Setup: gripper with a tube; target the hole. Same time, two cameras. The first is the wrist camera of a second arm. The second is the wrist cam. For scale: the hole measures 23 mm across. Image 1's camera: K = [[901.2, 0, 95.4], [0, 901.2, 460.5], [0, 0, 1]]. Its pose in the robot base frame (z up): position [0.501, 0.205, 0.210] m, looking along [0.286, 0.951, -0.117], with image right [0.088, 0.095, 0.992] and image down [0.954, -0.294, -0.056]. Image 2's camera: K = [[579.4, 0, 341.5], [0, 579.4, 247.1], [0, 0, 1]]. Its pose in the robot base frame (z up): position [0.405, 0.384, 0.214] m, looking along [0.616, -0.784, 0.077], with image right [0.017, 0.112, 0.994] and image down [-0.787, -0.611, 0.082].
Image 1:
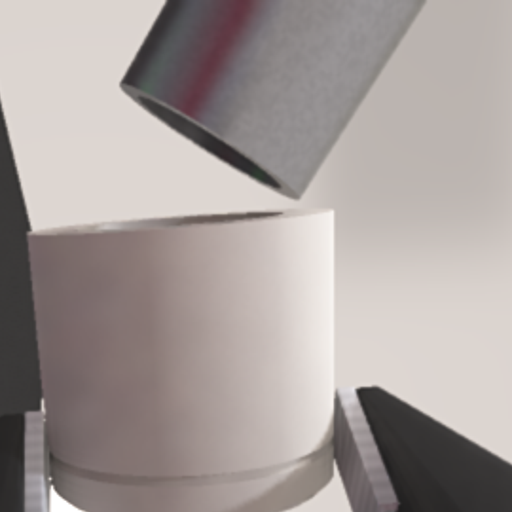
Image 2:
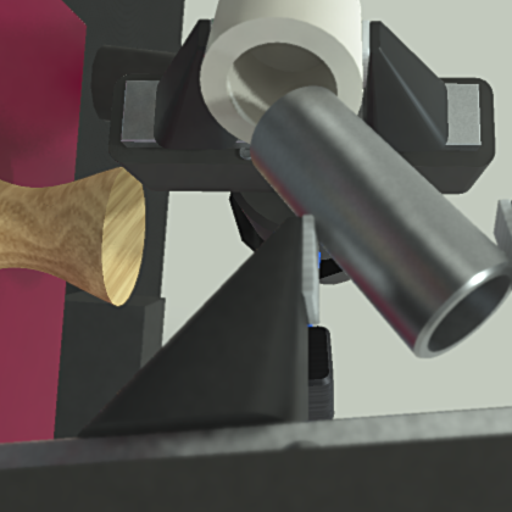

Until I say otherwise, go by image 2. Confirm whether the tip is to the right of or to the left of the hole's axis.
right
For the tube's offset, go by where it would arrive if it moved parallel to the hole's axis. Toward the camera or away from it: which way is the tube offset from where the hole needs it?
Away
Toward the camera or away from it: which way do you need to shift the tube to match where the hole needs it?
Toward
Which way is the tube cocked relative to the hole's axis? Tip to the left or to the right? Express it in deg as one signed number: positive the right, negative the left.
-35
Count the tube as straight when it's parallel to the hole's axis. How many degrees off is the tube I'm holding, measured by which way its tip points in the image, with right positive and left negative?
-35°
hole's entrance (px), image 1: [177, 220]
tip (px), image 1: [209, 143]
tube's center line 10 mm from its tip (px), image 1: [264, 53]
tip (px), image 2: [297, 133]
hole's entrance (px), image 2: [282, 91]
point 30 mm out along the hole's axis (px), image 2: [270, 198]
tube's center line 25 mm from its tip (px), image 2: [369, 209]
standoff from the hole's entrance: 8 mm
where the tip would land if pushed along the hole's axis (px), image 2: [299, 110]
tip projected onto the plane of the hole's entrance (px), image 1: [212, 219]
